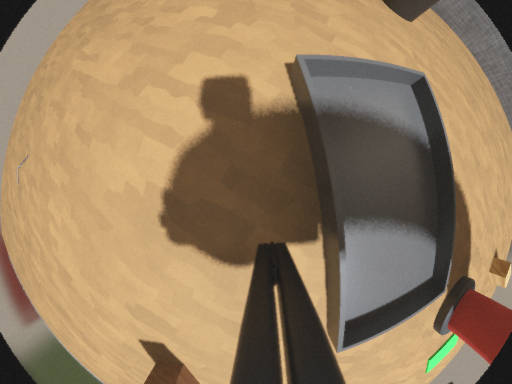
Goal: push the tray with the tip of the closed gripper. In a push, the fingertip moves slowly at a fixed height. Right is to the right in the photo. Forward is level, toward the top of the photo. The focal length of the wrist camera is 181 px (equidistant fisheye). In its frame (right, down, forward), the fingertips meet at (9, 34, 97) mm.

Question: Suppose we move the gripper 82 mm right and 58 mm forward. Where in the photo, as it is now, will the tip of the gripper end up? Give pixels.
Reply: (392, 157)

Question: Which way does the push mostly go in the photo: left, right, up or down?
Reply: right

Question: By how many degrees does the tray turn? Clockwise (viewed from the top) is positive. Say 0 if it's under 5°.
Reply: 22

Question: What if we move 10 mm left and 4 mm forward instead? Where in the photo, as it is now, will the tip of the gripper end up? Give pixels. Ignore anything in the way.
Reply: (254, 246)

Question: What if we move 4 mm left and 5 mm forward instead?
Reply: (264, 245)
